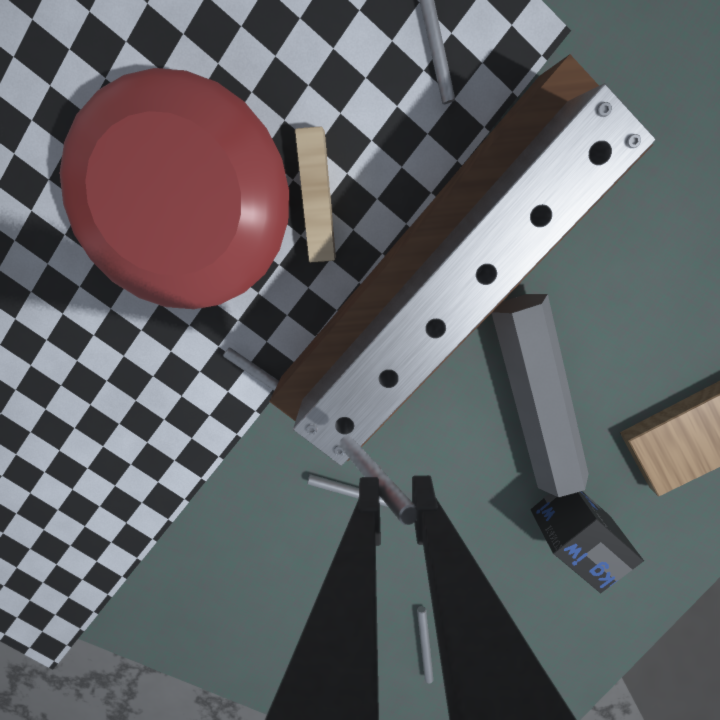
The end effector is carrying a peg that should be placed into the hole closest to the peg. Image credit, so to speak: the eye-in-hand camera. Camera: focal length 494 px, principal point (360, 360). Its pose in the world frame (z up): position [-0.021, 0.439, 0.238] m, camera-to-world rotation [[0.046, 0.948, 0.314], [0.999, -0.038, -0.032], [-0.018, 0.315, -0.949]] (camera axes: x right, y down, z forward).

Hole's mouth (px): (344, 425)
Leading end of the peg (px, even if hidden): (346, 442)
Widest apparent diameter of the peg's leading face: 13 px
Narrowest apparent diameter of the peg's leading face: 12 px
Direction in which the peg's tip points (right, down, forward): [-0.31, -0.17, 0.94]
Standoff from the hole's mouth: 14.4 mm
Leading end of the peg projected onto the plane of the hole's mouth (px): (348, 425)

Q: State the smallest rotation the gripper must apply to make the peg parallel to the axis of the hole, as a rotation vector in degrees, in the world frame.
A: [19, 7, 0]

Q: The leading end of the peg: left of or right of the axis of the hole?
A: Right

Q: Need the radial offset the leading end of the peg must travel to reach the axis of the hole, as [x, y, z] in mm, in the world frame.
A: [0.1, -1.4, 0.0]

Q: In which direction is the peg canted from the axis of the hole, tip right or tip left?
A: Left

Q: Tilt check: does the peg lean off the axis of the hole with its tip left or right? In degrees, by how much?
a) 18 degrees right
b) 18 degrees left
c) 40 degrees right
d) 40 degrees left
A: b

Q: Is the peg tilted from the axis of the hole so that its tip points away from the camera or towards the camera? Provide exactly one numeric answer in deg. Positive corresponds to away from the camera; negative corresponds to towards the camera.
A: 10

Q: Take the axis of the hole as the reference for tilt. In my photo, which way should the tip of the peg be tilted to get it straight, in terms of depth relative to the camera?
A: Toward the camera
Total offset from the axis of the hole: 1.4 mm
